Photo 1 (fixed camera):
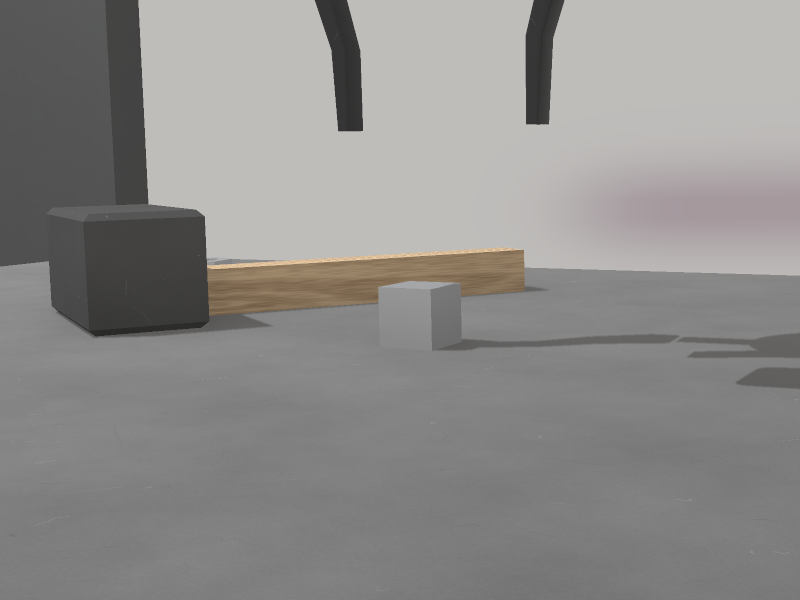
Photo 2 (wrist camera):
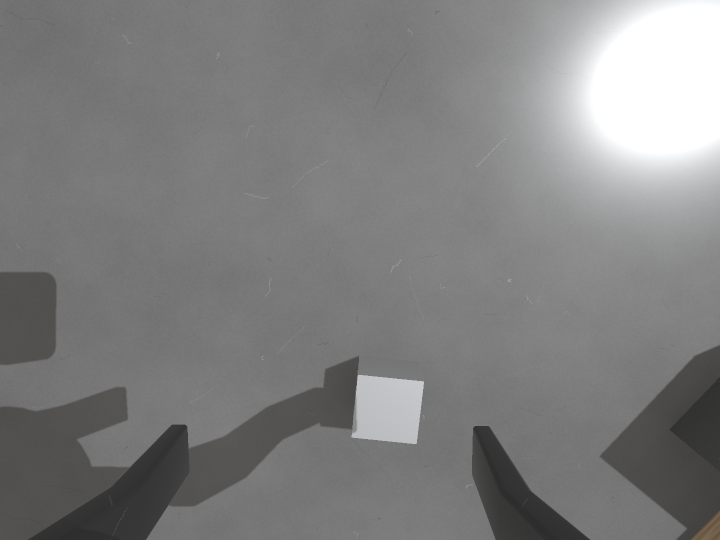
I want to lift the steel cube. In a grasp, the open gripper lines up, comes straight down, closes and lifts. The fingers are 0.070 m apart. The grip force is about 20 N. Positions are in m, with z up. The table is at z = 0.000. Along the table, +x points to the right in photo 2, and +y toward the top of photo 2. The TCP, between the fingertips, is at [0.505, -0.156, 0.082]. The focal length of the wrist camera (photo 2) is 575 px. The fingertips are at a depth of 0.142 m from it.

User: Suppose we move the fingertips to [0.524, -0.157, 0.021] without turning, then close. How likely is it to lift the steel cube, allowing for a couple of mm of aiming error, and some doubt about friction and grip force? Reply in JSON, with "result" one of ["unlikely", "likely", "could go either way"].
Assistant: {"result": "could go either way"}
